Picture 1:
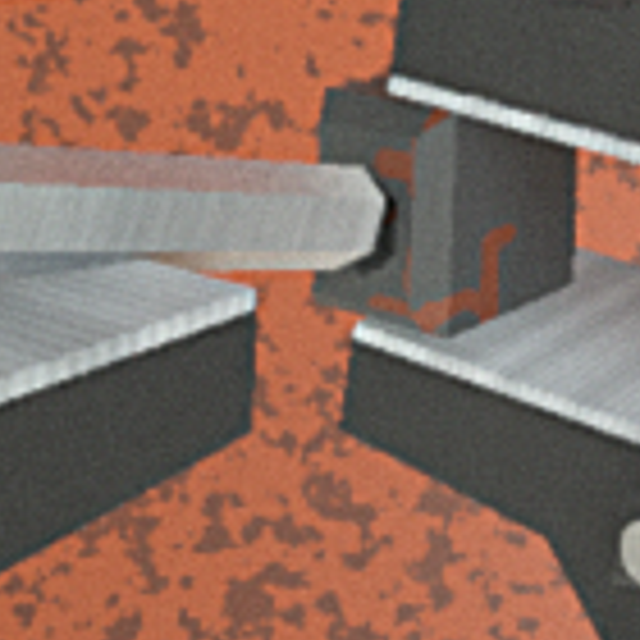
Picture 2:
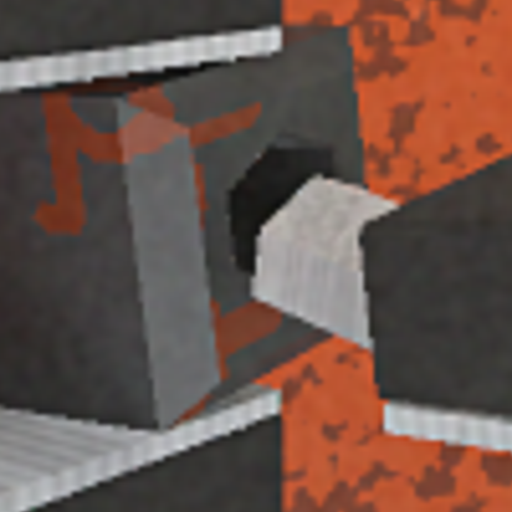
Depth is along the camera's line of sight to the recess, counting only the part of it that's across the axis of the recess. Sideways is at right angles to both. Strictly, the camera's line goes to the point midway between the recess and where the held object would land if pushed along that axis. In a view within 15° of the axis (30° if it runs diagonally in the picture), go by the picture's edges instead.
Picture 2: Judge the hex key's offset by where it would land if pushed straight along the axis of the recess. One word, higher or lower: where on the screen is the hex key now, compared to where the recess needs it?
lower
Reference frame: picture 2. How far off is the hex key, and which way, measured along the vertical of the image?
1.5 mm toward the bottom
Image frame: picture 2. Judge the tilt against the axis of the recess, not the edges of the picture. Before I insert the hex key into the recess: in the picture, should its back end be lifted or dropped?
Lifted
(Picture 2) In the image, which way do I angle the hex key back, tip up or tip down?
Tip down
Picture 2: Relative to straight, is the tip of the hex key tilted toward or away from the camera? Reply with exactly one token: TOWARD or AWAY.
TOWARD
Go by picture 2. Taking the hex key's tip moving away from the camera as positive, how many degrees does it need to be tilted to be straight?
6°
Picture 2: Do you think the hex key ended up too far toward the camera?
Yes
